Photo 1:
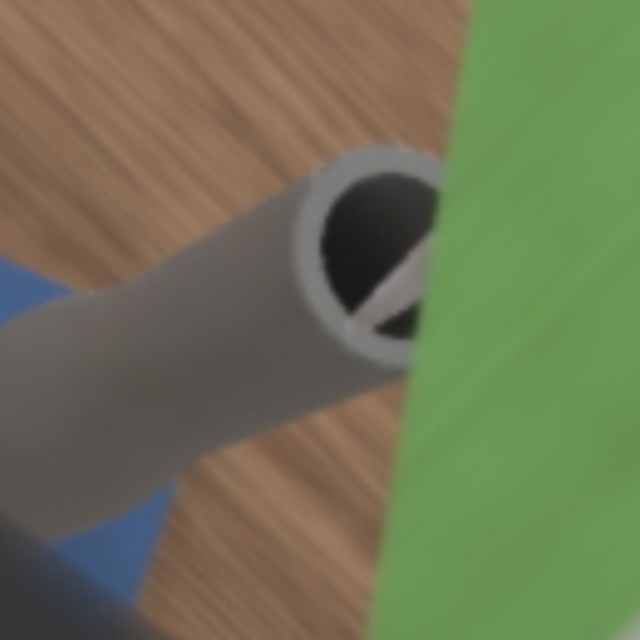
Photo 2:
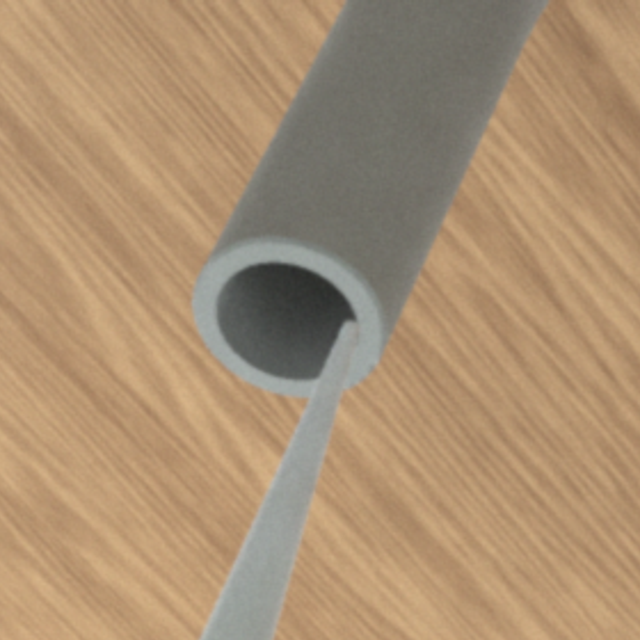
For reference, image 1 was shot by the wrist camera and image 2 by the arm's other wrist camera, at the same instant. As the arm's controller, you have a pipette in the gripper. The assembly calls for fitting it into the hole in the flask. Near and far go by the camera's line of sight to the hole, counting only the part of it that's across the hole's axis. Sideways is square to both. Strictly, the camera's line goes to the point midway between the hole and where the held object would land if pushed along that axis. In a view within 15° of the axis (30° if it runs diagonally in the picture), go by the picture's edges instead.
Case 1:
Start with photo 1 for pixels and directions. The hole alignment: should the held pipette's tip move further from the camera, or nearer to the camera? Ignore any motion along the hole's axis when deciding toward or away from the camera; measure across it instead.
Further

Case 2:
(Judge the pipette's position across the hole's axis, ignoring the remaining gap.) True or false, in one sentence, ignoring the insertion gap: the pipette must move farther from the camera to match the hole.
True, it must move farther from the camera.

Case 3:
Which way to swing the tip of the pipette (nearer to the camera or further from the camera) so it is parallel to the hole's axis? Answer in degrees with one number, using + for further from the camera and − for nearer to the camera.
0

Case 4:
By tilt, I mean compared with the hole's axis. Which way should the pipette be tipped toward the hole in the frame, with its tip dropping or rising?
rising

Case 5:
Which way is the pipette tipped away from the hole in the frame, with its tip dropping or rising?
dropping

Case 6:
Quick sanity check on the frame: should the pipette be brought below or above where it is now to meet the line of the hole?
Above

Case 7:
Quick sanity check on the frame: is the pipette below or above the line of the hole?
Below
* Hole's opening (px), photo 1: (398, 255)
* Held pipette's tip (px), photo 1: (355, 326)
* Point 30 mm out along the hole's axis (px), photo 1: (574, 169)
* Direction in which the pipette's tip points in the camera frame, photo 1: [-0.34, 0.39, 0.86]
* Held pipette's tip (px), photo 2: (351, 326)
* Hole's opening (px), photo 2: (286, 322)
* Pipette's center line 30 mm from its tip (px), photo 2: (256, 588)
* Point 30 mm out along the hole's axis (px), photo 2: (178, 539)
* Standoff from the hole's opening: 6.5 mm
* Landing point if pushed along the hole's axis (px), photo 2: (373, 281)
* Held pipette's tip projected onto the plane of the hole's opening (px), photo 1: (322, 341)
